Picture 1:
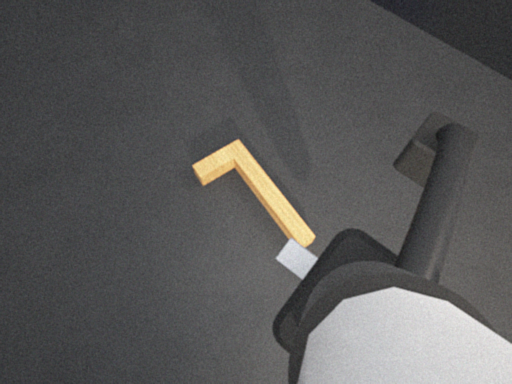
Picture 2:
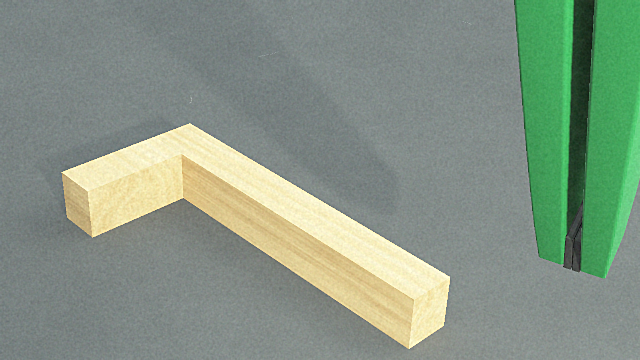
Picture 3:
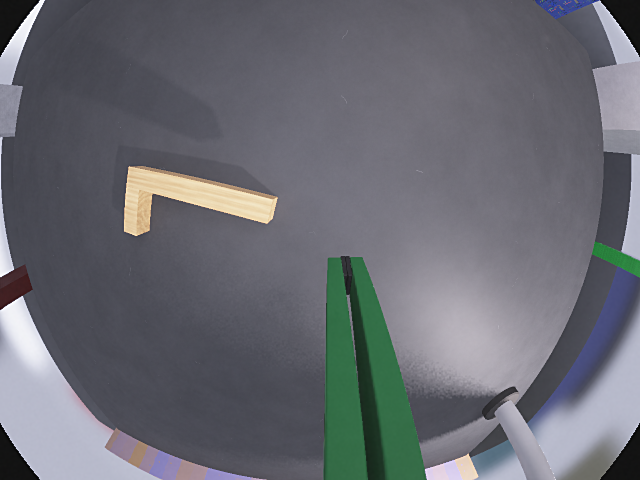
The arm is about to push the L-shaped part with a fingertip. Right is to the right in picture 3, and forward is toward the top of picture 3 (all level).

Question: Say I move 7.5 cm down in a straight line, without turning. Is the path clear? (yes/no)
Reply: no
